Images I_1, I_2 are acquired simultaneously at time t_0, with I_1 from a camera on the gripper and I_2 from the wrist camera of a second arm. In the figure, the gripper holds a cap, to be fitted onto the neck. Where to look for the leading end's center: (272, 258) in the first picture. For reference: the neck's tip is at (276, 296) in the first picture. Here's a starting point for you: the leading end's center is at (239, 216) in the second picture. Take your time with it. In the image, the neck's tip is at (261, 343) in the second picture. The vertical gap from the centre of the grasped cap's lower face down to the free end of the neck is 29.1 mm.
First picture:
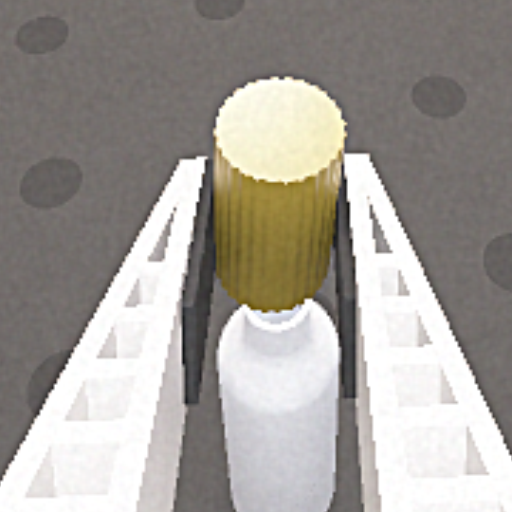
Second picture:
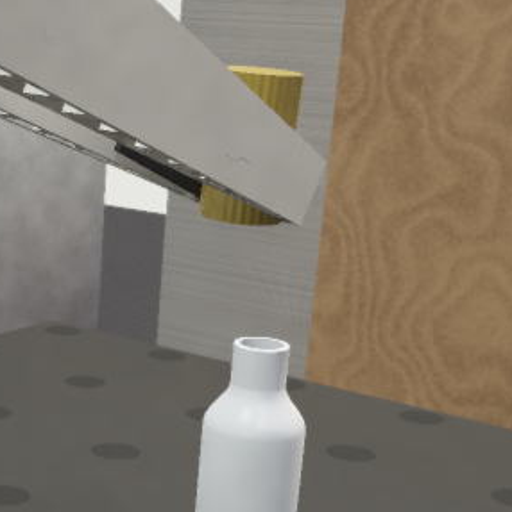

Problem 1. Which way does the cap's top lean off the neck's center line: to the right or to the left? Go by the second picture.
right

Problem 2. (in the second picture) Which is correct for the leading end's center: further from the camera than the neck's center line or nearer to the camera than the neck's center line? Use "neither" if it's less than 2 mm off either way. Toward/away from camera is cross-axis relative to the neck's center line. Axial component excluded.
nearer

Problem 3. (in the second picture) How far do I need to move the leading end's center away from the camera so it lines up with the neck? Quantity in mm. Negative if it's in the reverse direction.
7.6

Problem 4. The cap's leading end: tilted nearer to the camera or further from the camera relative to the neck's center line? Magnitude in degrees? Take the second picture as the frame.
2° further

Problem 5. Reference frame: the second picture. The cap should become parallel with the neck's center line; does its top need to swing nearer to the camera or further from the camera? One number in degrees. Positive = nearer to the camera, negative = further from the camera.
-2
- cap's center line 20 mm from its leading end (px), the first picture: (277, 175)
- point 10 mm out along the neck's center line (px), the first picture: (275, 265)
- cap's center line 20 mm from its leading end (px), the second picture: (253, 121)
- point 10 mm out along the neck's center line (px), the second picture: (266, 299)
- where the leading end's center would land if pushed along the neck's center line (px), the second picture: (228, 349)
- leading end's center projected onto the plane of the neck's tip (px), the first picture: (276, 355)
